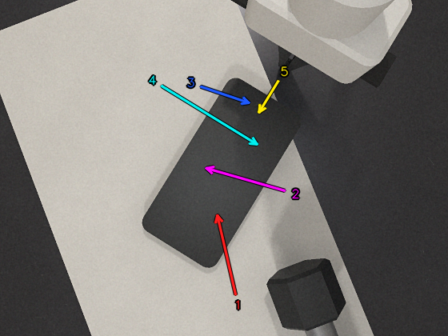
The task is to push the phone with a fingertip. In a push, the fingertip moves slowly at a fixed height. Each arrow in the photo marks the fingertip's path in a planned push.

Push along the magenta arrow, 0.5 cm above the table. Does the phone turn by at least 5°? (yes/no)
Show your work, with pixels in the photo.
The push goes from (284, 190) to (206, 168).
In the photo, it goes mostly left.
The center of mass is at (221, 171).
The push's line passes through the center of mass.
Pushing left, through the center of mass, slides it with almost no turn.
Answer: no
